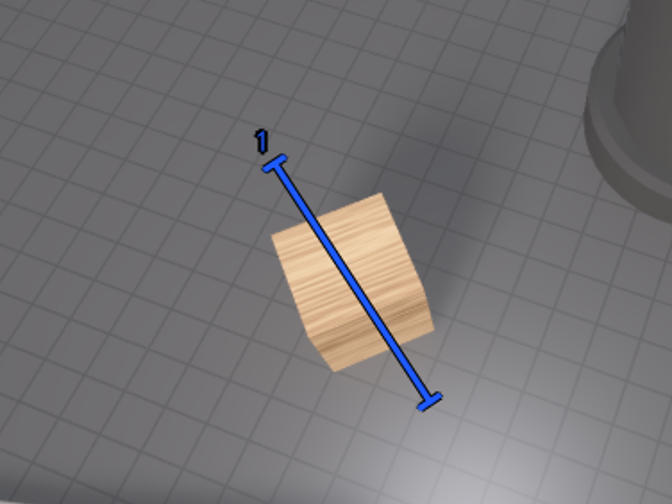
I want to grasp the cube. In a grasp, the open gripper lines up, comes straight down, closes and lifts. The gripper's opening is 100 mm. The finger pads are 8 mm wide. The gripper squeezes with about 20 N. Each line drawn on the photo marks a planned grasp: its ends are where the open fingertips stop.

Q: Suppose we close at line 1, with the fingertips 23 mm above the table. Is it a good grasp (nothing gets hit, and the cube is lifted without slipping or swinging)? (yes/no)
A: yes
